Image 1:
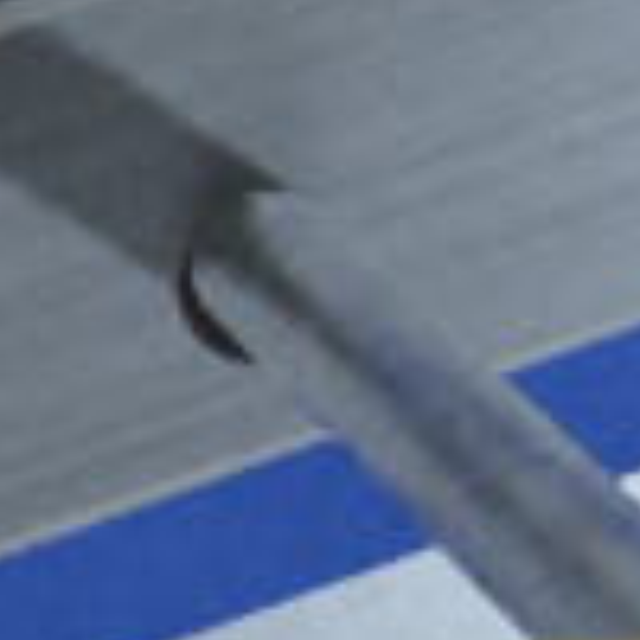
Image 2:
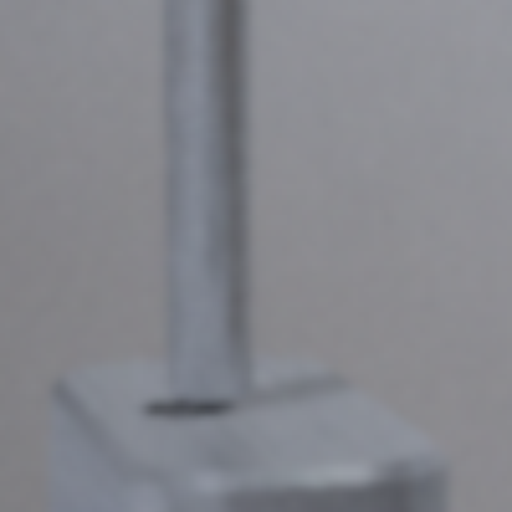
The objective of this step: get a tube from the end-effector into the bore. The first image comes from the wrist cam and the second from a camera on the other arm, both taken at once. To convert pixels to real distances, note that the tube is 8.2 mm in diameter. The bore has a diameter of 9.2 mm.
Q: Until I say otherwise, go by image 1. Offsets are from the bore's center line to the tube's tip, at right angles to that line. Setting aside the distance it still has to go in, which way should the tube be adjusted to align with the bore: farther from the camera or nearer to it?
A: Farther
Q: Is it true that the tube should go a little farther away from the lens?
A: Yes
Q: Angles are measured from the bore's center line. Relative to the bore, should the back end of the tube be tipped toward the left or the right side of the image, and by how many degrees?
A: Toward the left side, 10 degrees
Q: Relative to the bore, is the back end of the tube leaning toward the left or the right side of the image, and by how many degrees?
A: Toward the right side, 10 degrees
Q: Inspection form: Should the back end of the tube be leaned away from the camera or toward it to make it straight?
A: The back end should be leaned 3° toward the camera.
